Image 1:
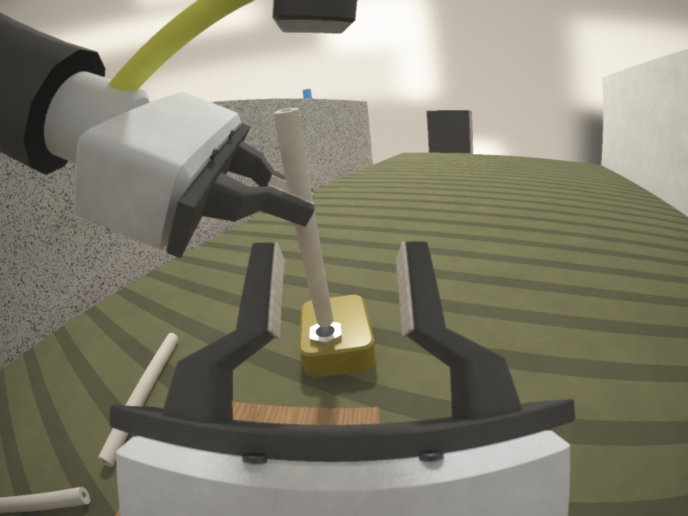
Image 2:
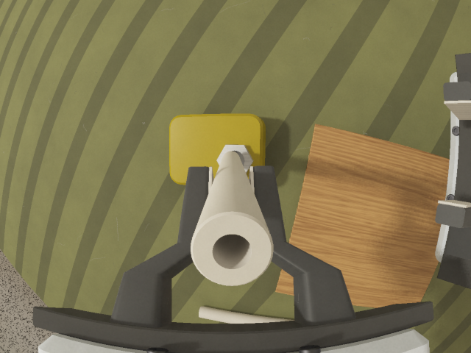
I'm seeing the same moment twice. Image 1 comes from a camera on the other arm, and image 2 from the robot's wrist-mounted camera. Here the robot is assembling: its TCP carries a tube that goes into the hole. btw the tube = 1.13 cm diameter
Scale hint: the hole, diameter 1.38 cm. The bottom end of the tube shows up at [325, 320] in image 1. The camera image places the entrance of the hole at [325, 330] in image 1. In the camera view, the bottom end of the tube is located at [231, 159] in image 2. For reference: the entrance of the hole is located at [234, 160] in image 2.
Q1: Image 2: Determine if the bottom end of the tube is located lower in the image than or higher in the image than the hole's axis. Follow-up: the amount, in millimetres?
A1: Higher, 1 mm
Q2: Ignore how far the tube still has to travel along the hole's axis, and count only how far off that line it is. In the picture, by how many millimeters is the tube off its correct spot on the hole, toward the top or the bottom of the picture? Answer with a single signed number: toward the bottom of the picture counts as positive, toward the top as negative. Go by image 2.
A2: -1 mm
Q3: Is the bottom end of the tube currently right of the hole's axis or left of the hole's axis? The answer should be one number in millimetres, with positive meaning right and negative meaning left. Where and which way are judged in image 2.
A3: 0
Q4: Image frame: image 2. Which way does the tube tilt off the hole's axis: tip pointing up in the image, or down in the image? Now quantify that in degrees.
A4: Up, 1 deg
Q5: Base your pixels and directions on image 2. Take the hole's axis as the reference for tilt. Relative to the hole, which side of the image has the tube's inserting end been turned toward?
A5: Left
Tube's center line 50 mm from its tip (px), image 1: [313, 262]
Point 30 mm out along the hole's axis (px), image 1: [318, 294]
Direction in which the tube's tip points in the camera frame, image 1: [0.08, 0.79, 0.60]
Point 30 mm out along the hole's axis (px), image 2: [223, 165]
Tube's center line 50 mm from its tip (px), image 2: [231, 170]
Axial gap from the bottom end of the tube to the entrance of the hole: 8 mm
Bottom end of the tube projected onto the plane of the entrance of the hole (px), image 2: [233, 158]
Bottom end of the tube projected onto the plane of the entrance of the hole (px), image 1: [326, 330]
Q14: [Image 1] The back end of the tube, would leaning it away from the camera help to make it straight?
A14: Yes
